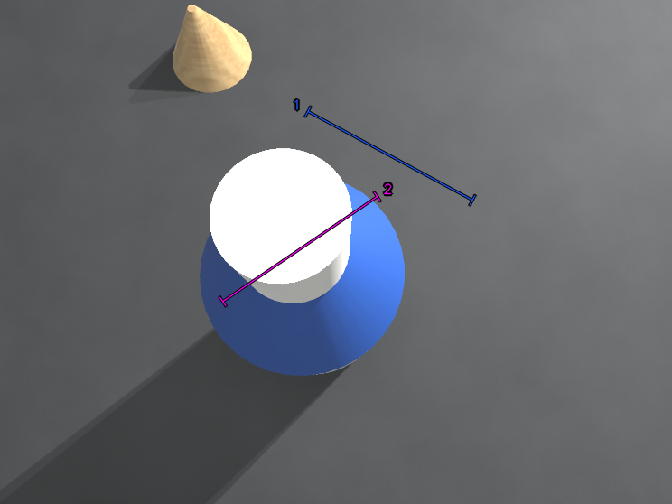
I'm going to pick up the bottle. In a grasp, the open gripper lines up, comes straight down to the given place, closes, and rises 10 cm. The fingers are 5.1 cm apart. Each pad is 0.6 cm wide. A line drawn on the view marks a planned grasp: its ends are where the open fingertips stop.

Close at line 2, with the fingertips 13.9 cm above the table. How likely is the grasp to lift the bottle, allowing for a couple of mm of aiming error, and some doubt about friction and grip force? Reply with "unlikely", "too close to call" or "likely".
likely
